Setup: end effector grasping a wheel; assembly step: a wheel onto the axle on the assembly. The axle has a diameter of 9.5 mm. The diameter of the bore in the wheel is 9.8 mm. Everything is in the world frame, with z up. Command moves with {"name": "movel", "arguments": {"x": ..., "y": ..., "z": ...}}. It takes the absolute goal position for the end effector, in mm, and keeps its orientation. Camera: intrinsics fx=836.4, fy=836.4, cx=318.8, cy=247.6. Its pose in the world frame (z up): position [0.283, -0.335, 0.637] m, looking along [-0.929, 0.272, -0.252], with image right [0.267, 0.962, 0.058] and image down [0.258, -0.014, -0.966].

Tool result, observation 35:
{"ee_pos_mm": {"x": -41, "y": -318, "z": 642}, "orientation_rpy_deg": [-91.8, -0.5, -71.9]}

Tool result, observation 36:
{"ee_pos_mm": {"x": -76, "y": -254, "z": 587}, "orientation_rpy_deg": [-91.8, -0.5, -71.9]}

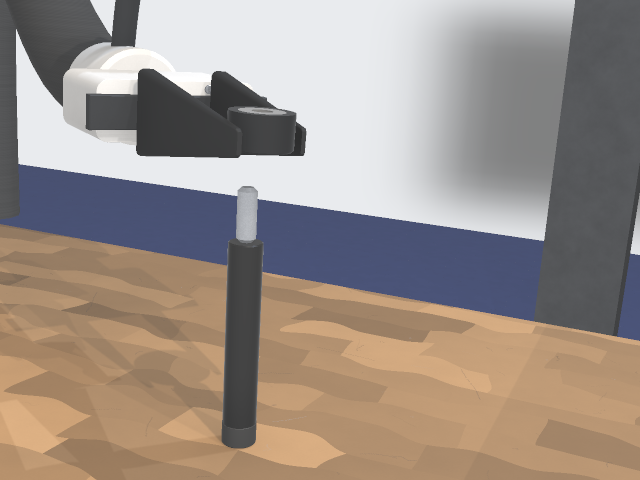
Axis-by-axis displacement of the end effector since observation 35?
{"x": -35, "y": 64, "z": -55}

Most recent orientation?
[-91.8, -0.5, -71.9]

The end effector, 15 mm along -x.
{"name": "movel", "arguments": {"x": -91, "y": -254, "z": 587}}
